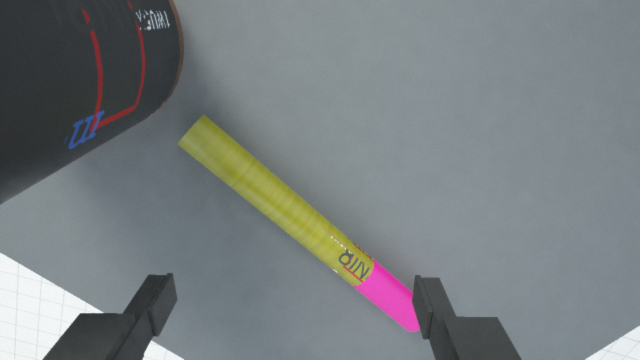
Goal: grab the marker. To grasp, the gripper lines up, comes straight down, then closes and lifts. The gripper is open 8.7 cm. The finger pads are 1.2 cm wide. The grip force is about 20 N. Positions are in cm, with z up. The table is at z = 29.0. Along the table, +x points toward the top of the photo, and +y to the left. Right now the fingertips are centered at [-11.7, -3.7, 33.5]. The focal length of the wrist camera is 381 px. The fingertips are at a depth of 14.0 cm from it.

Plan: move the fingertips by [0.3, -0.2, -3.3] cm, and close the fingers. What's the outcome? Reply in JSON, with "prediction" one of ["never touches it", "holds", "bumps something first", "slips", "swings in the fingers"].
{"prediction": "slips"}

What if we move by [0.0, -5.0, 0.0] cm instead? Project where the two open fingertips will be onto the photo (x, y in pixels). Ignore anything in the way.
[312, 286] and [550, 289]
